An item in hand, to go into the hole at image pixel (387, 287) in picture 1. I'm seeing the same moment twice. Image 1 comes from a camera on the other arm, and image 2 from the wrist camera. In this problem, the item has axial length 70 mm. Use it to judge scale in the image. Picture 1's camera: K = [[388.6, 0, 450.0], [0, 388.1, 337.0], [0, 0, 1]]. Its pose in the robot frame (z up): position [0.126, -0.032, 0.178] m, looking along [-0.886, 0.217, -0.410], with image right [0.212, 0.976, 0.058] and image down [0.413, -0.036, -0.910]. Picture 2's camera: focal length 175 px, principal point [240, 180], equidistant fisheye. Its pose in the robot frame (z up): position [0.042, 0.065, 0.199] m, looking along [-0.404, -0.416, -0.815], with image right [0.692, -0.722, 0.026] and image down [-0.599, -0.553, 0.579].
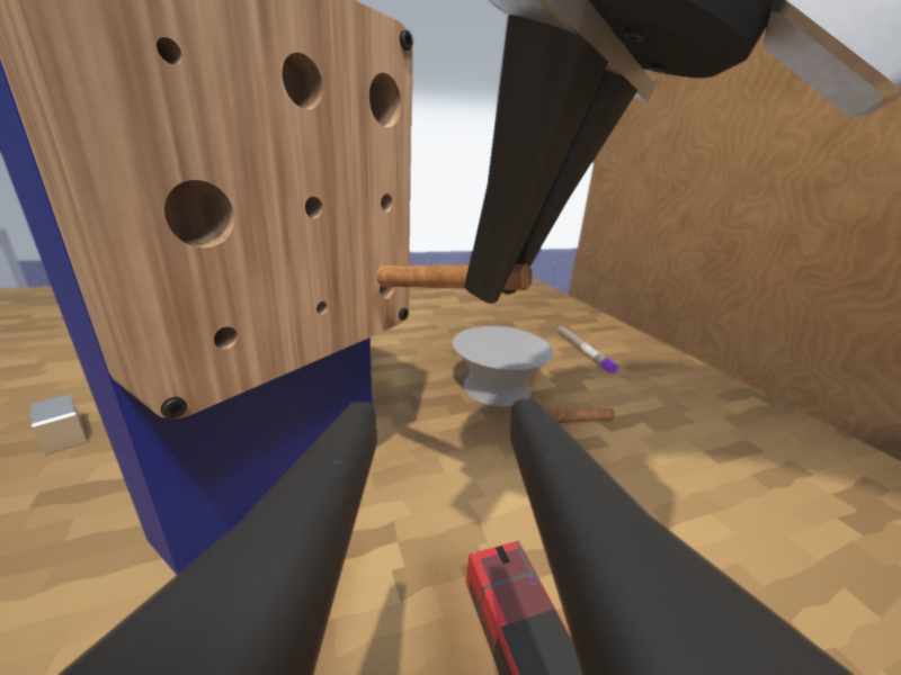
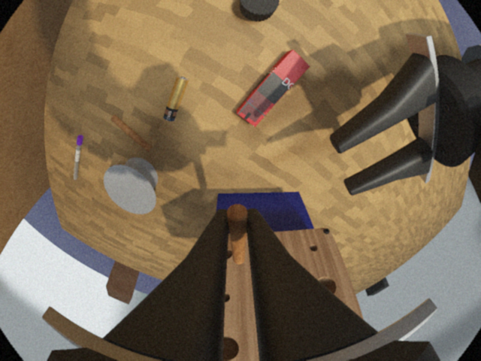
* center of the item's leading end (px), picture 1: [382, 276]
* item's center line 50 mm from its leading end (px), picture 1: [478, 276]
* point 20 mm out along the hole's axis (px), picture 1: [419, 296]
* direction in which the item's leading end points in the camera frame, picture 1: [-0.83, -0.09, 0.55]
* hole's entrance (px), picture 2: [225, 253]
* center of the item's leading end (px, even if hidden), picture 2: [238, 259]
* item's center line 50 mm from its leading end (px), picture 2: [237, 231]
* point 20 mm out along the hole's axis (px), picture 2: [224, 240]
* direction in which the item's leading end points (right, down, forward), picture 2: [0.00, 0.69, 0.73]
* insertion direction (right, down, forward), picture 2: [0.00, 0.82, 0.58]
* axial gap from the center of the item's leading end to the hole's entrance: 7.2 mm
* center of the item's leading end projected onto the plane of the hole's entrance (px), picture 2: [238, 263]
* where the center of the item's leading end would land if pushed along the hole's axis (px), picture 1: [371, 273]

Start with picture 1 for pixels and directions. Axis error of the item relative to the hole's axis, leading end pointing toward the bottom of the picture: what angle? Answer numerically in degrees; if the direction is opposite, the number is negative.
10

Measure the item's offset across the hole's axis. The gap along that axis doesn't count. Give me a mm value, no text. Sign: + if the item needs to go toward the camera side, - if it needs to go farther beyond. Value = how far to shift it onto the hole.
-13.8

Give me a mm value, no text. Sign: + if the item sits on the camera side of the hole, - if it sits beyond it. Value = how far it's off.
13.8

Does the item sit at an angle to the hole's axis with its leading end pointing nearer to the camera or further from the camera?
further
